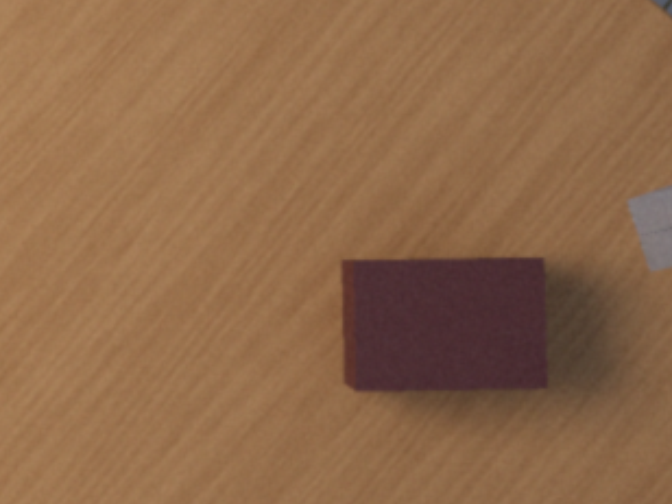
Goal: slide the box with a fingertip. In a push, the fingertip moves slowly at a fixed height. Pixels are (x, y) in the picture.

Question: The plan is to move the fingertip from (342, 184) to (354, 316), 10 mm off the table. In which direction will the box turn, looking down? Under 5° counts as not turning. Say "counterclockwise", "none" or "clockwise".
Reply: counterclockwise
